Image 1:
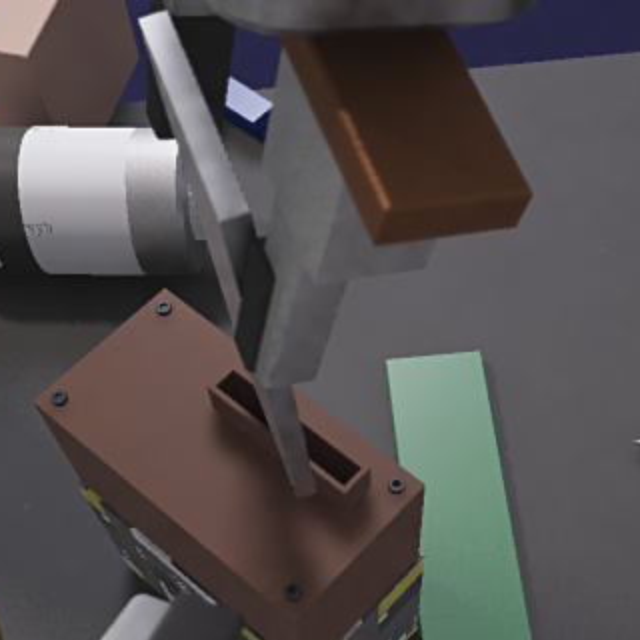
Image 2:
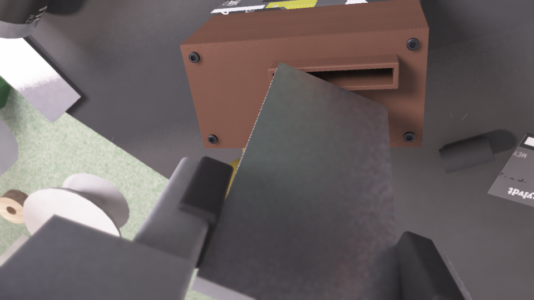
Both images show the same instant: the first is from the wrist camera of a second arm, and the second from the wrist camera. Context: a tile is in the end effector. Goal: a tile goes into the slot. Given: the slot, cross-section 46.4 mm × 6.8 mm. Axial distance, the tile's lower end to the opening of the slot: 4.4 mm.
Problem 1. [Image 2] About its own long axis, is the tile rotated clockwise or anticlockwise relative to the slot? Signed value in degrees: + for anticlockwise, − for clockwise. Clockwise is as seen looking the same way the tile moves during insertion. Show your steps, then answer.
Across its leading end, its midline runs from (277, 67) to (384, 111)
Matched to the slot, that would run from (274, 91) to (391, 87)
So it's rolled about 28° clockwise
Final answer: -28
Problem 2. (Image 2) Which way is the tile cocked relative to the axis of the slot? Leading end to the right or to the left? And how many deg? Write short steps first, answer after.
Leading end at (331, 89)
50 mm back along its center line: (319, 169)
If it were straight, that would be at (317, 161)
The difference has a component of 3.6 px to the right
At about 3.46 px/mm, that's 3.6 / 3.46 = 1.0 mm
Its back end leans asin(1.0 / 50) = 1° that way, so its leading end points to the left
Final answer: 1° left
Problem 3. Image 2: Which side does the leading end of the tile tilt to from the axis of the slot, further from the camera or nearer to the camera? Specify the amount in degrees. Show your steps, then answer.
If it were straight, the tile would be seen about 25° from end-on
It's seen about 28° from end-on
Its back end leans 28 - 25 = 3° further from the camera, so its leading end points nearer to the camera
Final answer: 3° nearer
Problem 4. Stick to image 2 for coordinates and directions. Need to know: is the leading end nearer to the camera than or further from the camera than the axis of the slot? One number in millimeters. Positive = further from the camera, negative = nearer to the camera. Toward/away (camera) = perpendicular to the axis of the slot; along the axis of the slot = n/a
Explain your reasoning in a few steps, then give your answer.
Image 2: leading end at (331, 89), slot at (331, 79)
Image 1: leading end at (278, 423), slot at (287, 426)
Let g be the gap along the axis, d the offset away from image 2's camera, and s the offset to the right in image 2
s ≈ 0.5 mm
In image 2 it looks 3.9 mm out along the axis: 0.39 g + 0.92 d = 3.9
In image 1 it looks 1.1 mm out along the axis: 0.54 g - 0.36 d - 0.76 s = 1.1
Solving: g = 4.3 mm, d = 2.4 mm
Final answer: 2.4
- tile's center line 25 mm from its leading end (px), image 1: (264, 370)
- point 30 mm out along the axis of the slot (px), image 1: (275, 357)
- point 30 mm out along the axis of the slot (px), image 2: (324, 114)
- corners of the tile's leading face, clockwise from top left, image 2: (279, 61), (387, 106), (380, 116), (275, 72)
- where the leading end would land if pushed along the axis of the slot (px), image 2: (332, 85)
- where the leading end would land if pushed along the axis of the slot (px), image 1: (280, 432)
